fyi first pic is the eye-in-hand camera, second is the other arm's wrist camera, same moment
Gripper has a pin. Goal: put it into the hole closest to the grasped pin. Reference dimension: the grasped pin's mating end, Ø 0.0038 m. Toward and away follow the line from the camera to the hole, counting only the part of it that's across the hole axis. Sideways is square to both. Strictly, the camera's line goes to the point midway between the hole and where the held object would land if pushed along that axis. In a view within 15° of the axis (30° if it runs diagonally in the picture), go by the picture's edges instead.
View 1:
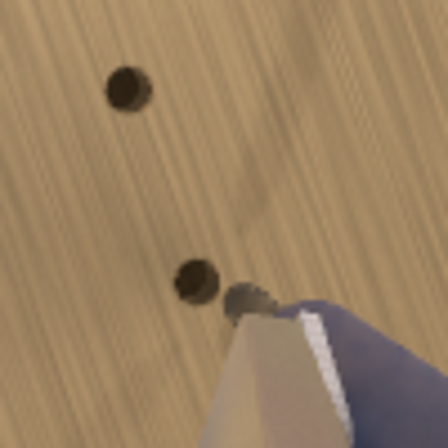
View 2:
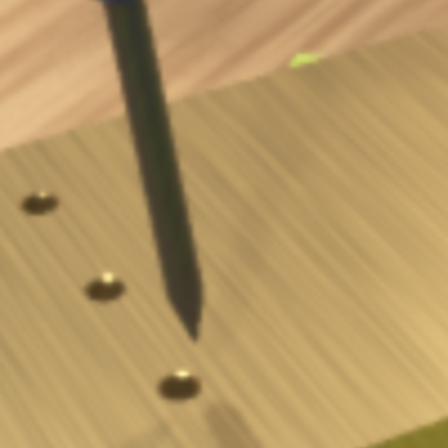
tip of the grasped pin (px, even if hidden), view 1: (235, 296)
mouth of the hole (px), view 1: (198, 282)
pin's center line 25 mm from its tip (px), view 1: (279, 332)
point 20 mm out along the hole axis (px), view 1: (259, 317)
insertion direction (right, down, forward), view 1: [-0.09, -0.03, 1.00]
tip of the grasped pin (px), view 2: (195, 340)
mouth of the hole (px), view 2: (179, 386)
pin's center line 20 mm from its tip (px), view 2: (159, 170)
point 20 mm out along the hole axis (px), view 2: (170, 221)
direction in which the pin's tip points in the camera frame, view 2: [0.14, 0.84, 0.52]
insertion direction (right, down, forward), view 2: [0.02, 0.84, 0.54]
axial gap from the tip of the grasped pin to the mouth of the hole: 6 mm
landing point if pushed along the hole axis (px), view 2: (197, 387)
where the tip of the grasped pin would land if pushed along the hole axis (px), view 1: (217, 286)

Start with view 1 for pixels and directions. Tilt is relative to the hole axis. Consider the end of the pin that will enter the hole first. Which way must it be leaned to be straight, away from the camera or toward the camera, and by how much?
Toward the camera, 7°

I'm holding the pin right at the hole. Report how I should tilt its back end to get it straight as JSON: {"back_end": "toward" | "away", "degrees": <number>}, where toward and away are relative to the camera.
{"back_end": "away", "degrees": 7}

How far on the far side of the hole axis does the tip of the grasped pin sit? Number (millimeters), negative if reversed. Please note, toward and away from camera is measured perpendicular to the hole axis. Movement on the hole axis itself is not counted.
2

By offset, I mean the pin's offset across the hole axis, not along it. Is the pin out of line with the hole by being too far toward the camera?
No

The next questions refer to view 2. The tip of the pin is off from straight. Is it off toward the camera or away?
toward
